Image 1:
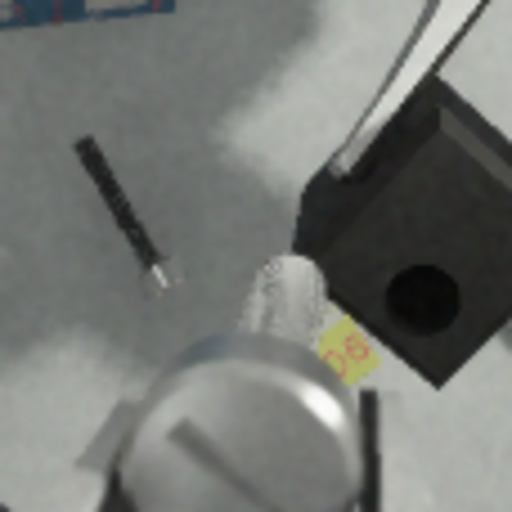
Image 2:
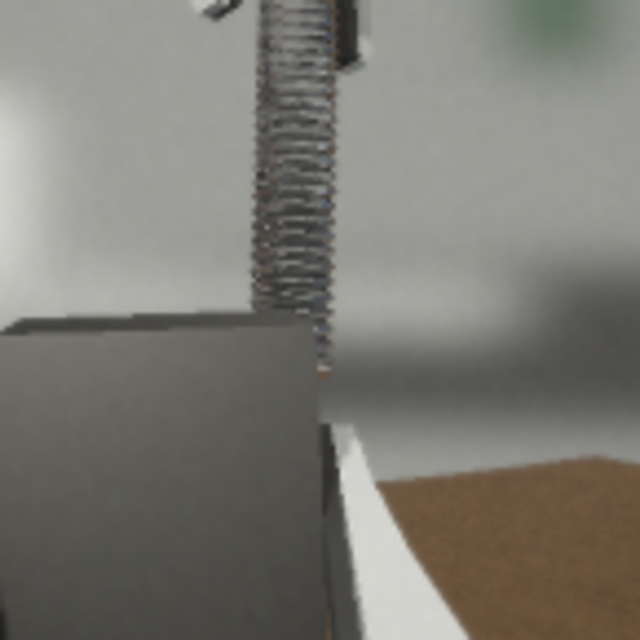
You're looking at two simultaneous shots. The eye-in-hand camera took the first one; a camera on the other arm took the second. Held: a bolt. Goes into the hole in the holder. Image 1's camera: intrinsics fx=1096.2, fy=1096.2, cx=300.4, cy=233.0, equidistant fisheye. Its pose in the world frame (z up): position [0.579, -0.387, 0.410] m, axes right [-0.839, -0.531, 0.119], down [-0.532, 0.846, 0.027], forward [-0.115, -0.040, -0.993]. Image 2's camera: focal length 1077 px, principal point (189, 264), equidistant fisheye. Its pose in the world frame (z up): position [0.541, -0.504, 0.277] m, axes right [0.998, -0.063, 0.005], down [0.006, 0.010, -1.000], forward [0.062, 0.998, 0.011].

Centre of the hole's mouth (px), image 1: (422, 301)
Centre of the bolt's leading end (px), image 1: (289, 289)
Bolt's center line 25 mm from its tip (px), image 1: (274, 342)
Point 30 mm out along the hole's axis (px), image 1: (437, 397)
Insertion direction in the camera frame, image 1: [0.05, -0.29, 0.96]
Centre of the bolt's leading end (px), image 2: (289, 375)
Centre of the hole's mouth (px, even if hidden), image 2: (150, 363)
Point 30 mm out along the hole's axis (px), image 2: (149, 102)
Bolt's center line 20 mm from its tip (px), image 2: (294, 203)
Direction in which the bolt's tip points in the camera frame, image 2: [-0.05, 0.97, -0.24]
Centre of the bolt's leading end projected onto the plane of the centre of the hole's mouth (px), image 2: (289, 380)
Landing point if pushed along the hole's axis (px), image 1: (289, 287)

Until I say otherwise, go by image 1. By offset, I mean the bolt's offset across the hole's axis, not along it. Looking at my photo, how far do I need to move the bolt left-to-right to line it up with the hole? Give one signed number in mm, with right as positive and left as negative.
+17.7 mm

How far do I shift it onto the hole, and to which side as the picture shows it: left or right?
17.7 mm to the right

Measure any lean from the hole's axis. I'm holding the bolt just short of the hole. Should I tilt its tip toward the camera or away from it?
Toward the camera.

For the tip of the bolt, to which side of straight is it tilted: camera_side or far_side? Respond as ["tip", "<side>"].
["tip", "far_side"]

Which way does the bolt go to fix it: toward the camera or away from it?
Away from the camera, 1.8 mm.

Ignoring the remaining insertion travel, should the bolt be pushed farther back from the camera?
Yes.

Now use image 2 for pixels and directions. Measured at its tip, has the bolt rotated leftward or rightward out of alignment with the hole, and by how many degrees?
Leftward, 4°

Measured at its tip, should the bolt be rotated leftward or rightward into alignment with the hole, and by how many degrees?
Rightward, 4°
